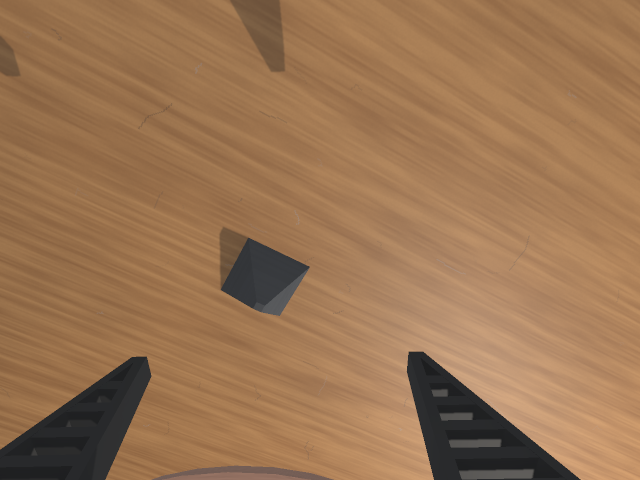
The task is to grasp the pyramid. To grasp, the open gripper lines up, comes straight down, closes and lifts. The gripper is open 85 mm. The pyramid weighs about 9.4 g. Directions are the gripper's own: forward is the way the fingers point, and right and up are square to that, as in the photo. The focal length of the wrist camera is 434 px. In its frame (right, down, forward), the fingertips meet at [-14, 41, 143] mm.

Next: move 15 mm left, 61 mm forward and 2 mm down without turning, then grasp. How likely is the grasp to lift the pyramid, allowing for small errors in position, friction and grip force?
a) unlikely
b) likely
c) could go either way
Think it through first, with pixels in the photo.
Open fingertips: [163, 276] and [349, 273]
Their height above the table: 14 mm
Way in: clear.
The fingers overlap it by 6 mm from their tips.
They meet a corner or a slope.
That's too steep for friction to hold.
Answer: a

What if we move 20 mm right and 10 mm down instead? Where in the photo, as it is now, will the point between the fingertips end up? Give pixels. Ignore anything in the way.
[338, 385]

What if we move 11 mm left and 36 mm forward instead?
[258, 302]
